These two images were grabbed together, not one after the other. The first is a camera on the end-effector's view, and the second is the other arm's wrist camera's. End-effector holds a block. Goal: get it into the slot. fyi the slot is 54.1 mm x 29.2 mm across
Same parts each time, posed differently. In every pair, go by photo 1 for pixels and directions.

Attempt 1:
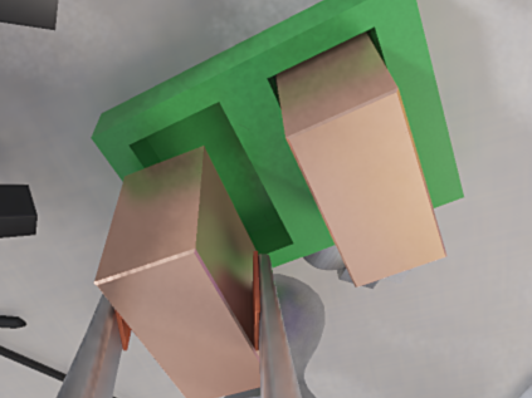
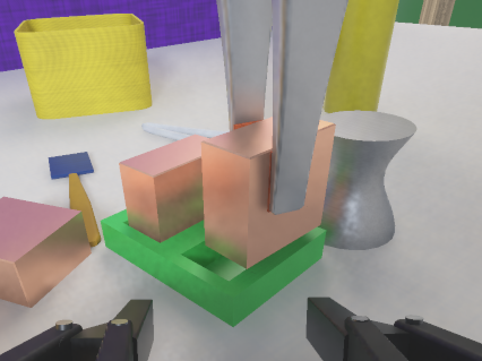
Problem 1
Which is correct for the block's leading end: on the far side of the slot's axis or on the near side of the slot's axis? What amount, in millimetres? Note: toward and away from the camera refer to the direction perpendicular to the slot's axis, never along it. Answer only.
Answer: 8 mm to the far side
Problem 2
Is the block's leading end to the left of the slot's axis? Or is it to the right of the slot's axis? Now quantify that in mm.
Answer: 5 mm left
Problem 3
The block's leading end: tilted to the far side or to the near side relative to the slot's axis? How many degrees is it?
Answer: 0.0°
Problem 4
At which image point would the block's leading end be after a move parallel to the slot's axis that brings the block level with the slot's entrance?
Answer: [201, 218]
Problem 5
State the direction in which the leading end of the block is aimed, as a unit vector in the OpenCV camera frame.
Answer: [-0.01, -0.67, 0.75]

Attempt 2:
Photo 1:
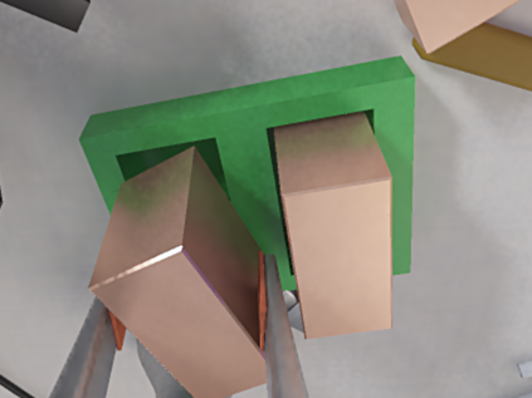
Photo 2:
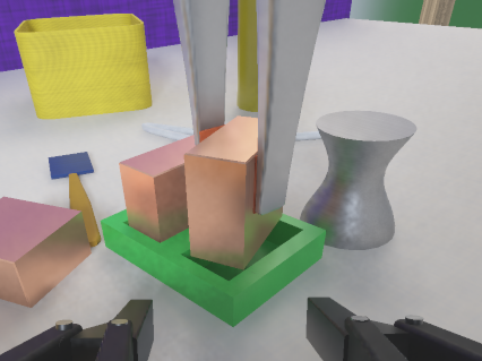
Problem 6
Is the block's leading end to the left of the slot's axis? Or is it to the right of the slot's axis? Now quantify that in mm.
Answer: 4 mm right
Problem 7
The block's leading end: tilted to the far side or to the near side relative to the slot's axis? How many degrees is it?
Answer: 0.1° to the far side
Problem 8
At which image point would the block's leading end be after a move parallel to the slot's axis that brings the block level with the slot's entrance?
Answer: [202, 225]
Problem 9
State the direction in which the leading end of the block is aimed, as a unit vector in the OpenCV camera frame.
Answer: [0.00, -0.66, 0.75]

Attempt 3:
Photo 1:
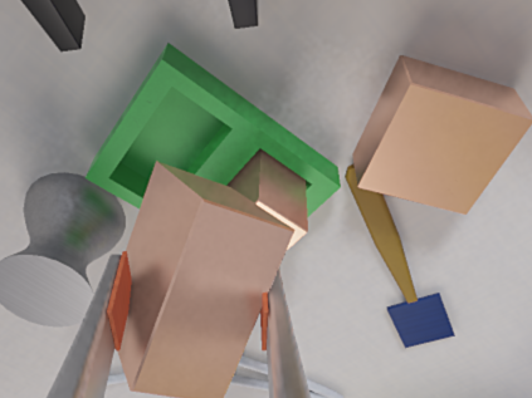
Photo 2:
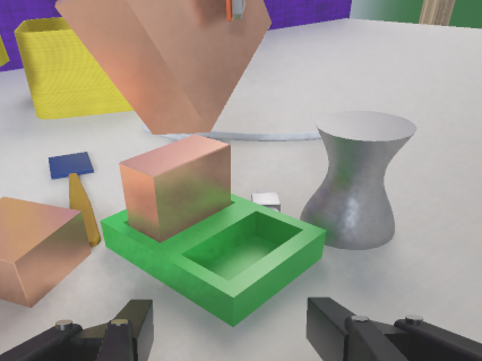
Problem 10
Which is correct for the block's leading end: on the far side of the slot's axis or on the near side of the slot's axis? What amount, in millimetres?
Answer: 14 mm to the near side
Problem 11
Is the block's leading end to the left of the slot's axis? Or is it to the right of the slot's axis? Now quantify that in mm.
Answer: 8 mm right
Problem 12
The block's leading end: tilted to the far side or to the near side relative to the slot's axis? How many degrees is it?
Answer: 27.9° to the far side
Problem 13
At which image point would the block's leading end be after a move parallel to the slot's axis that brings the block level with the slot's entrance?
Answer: [193, 131]
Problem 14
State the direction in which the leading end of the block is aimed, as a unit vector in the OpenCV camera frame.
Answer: [-0.35, -0.38, 0.86]

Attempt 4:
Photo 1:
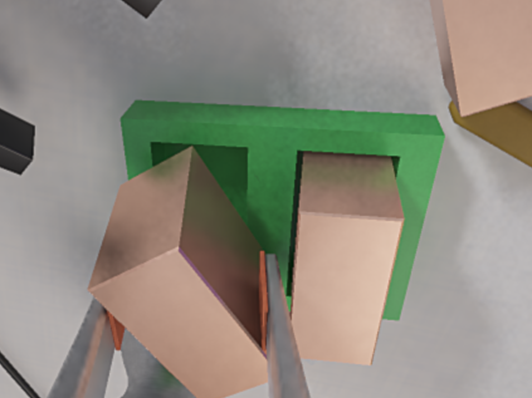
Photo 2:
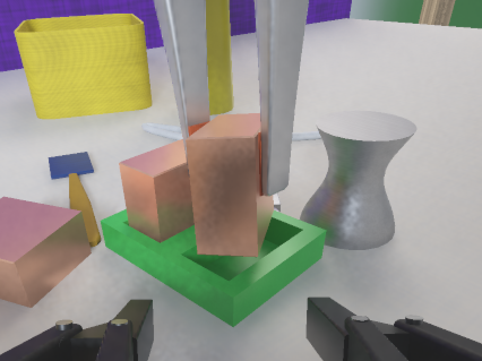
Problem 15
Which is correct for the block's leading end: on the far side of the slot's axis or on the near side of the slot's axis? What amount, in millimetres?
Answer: 3 mm to the near side
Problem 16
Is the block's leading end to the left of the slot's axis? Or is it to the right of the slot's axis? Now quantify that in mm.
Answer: 0 mm
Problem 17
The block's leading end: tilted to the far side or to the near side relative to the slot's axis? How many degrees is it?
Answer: 1.0° to the near side
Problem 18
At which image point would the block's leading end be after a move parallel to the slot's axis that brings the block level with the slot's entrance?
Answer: [205, 217]
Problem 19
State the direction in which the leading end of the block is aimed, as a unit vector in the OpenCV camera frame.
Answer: [0.00, -0.66, 0.75]
